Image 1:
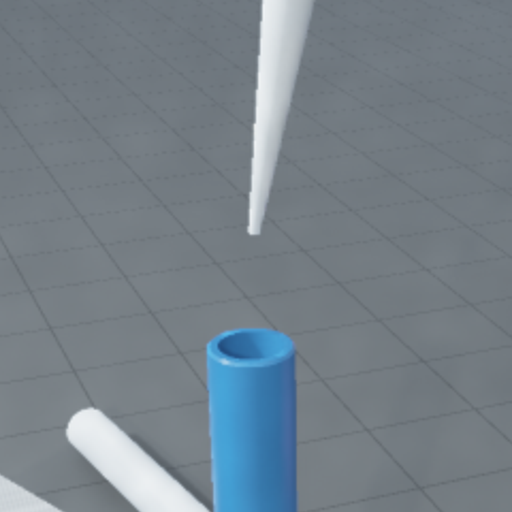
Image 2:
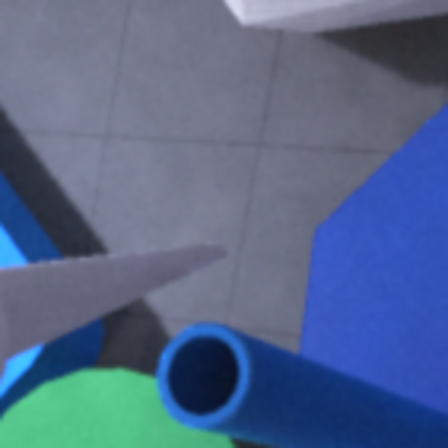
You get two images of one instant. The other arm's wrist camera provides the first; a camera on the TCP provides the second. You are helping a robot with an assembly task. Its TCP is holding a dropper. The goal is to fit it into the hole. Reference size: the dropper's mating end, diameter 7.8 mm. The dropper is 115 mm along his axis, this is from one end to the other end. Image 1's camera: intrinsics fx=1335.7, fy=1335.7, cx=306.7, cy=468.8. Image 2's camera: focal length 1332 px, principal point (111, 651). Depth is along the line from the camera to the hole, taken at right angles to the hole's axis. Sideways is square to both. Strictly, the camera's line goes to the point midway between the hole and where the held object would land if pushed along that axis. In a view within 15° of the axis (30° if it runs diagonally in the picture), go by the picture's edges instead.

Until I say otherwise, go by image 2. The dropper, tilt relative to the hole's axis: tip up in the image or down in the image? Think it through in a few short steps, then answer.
Tip at (221, 250)
30 mm back along its center line: (69, 294)
If it were straight, that would be at (67, 171)
The difference has a component of 113.0 px down in the image
At about 12.68 px/mm, that's 113.0 / 12.68 = 8.9 mm
Its back end leans asin(8.9 / 30) = 17° that way, so its tip points up in the image
Answer: up

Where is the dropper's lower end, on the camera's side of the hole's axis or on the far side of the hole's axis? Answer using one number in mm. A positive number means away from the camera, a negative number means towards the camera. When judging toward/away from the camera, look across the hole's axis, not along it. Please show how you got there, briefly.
Image 2: tip at (221, 250), hole at (202, 375)
Image 1: tip at (254, 231), hole at (251, 345)
Let g be the gap along the axis, d the offset away from image 2's camera, and s the offset downward in image 2
s ≈ -12.5 mm
In image 2 it looks 2.0 mm out along the axis: 0.45 g + 0.89 d + 0.08 s = 2.0
In image 1 it looks 15.4 mm out along the axis: 0.91 g - 0.04 d - 0.42 s = 15.4
Solving: g = 11.1 mm, d = -2.2 mm
Answer: -2.2

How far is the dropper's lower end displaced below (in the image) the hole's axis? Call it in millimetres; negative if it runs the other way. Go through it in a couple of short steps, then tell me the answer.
Tip at (221, 250), hole at (202, 375)
Gap along the axis ≈ 11.1 mm
Pushed straight in, it lands at (263, 272)
Its miss has a component of 118.3 px up in the image
Scale that way ≈ 9.44 px/mm
Offset = 118.3 / 9.44 = 12.5 mm
Answer: -12.5
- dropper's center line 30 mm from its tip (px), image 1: (284, 30)
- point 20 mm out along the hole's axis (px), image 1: (247, 199)
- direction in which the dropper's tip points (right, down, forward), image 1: [-0.15, 0.68, 0.72]
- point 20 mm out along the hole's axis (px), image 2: (115, 348)
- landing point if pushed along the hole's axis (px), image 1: (256, 306)

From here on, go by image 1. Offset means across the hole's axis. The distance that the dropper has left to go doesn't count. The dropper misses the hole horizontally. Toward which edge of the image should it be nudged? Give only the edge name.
left

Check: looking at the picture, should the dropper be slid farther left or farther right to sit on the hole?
Farther left
